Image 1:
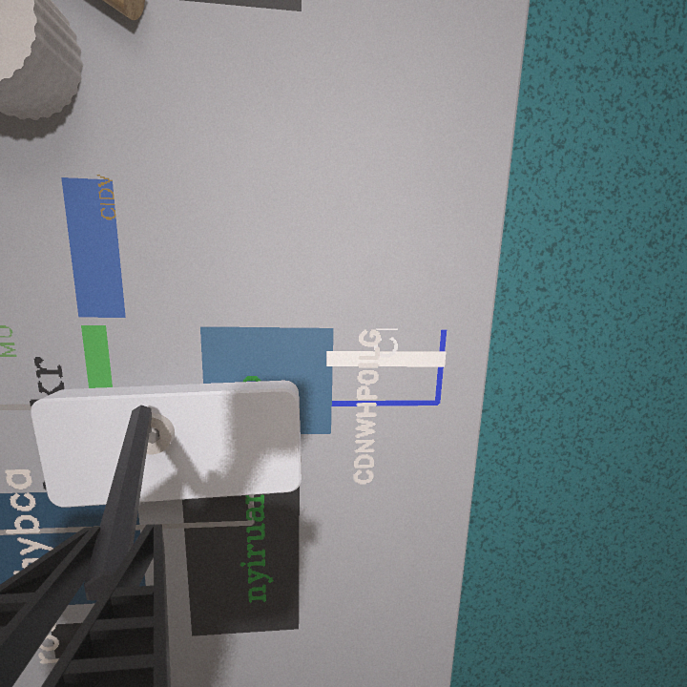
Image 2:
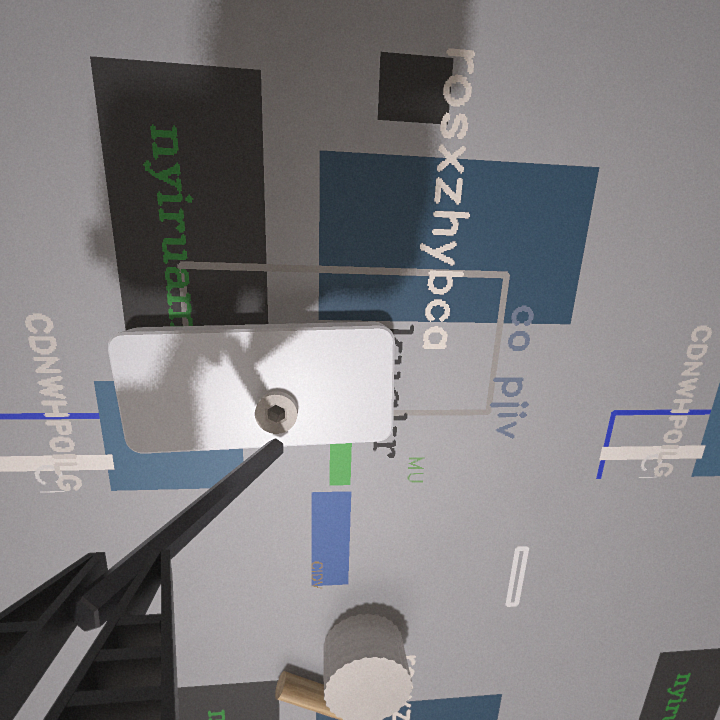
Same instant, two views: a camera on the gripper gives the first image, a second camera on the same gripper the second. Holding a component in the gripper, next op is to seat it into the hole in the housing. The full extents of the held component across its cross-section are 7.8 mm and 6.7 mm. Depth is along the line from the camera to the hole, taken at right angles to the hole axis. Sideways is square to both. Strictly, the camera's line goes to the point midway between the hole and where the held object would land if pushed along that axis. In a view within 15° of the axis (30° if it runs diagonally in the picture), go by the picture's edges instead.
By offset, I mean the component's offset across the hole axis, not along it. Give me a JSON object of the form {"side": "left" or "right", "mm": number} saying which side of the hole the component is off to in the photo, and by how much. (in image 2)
{"side": "right", "mm": 3.4}
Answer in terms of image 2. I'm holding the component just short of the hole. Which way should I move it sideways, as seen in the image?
Left.
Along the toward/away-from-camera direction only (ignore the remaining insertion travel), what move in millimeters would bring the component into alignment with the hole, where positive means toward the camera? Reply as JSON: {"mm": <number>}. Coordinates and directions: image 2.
{"mm": 11.7}
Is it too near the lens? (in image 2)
No
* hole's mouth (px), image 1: (150, 436)
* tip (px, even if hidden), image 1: (142, 413)
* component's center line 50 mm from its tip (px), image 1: (126, 487)
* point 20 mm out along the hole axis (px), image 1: (126, 460)
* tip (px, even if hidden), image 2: (276, 446)
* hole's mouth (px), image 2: (276, 414)
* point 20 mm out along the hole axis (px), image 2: (269, 436)
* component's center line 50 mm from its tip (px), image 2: (195, 516)
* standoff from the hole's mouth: 4.3 mm
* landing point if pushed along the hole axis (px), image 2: (277, 441)
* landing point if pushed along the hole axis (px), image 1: (147, 409)
